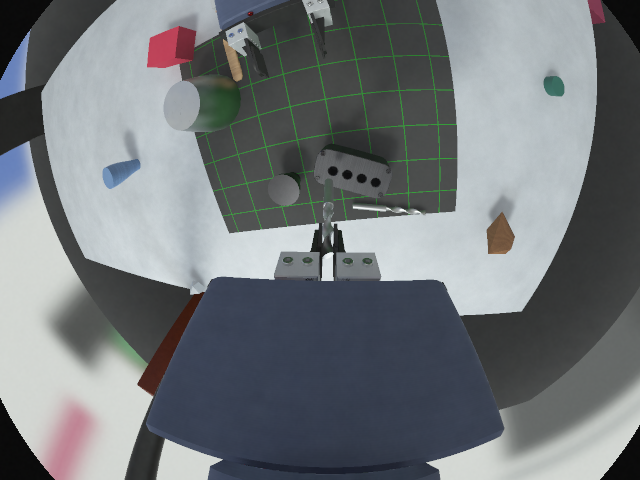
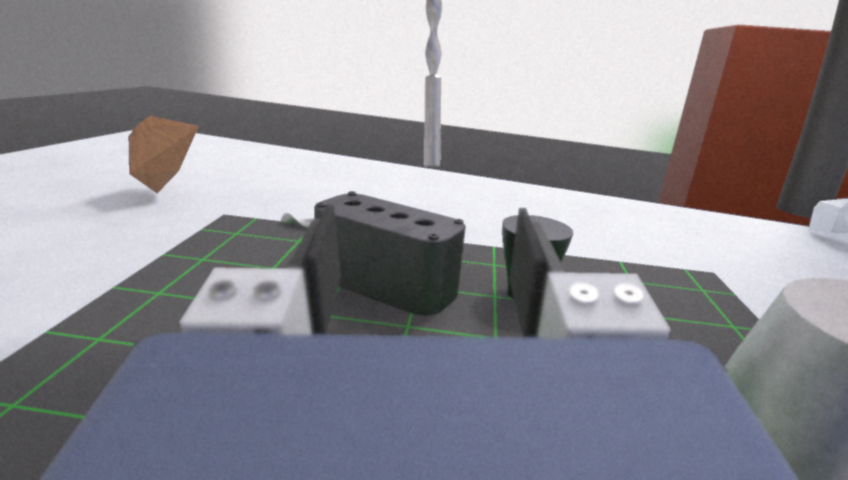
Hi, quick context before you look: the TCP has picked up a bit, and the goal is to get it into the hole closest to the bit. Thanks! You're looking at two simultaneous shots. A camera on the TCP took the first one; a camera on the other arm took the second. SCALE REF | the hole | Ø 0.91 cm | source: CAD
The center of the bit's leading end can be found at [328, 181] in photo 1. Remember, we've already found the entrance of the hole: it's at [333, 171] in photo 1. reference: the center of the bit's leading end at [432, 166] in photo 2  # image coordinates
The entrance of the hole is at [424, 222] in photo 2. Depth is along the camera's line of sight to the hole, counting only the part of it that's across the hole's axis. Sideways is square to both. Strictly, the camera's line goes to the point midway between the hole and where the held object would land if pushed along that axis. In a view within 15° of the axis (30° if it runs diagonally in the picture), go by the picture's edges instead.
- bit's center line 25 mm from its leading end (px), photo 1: [328, 196]
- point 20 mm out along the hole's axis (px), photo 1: [330, 176]
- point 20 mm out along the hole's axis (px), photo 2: [427, 181]
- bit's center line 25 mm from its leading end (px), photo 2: [432, 111]
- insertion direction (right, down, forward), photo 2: [-0.08, 0.92, 0.38]
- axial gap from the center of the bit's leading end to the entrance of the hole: 26.7 mm
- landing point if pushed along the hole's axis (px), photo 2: [427, 220]
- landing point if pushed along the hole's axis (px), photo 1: [332, 173]
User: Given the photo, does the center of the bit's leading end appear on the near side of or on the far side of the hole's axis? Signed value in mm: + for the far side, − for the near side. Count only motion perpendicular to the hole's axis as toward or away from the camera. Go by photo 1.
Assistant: 2.7
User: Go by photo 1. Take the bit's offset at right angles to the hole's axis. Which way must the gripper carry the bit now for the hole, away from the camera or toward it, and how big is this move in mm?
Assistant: Toward the camera, 2.7 mm.
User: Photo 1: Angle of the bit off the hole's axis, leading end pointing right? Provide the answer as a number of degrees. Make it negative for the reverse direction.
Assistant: -9
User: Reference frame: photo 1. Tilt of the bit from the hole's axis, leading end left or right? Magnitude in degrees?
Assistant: 9° left
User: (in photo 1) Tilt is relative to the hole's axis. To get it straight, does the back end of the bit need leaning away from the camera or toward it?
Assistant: Toward the camera
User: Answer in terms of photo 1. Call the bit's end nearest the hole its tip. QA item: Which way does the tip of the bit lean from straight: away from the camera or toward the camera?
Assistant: The tip leans 6° toward the camera.
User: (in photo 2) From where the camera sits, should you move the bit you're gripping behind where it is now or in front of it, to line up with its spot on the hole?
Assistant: In front
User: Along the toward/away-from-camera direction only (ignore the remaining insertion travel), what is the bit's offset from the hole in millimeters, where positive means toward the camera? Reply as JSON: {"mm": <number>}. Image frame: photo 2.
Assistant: {"mm": -2.4}
